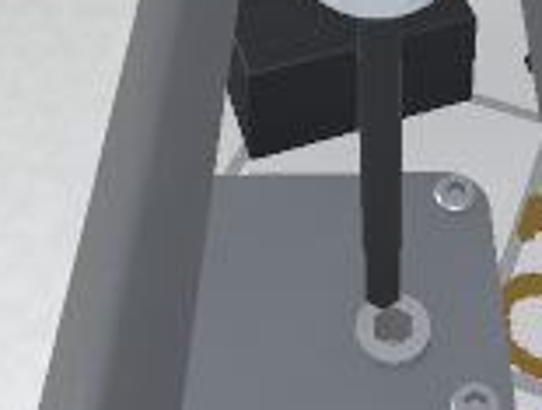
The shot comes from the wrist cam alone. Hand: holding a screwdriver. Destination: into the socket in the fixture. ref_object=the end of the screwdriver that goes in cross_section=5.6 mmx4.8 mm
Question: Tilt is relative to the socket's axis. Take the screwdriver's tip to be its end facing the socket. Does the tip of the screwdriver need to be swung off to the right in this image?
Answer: No.

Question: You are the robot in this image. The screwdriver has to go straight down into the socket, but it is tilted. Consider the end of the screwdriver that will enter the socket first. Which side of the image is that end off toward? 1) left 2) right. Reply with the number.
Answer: 2

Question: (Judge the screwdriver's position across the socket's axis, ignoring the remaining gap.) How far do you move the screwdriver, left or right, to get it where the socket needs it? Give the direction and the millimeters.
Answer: 2 mm right

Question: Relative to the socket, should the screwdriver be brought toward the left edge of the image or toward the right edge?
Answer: It should be brought toward the right edge.

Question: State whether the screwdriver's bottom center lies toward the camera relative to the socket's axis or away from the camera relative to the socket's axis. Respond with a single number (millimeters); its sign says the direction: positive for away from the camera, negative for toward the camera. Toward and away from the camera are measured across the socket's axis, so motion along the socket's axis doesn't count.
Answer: 3

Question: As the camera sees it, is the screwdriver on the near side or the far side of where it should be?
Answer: the far side

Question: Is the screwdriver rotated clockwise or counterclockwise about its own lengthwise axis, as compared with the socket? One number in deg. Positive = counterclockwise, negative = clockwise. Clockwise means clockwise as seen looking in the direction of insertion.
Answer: -1
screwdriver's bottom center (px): [382, 293]
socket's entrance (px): [393, 326]
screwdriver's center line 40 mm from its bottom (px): [379, 78]
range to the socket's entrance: 19.9 cm
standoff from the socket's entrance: 2 mm
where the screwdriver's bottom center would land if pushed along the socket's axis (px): [382, 303]
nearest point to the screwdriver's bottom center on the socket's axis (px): [393, 316]
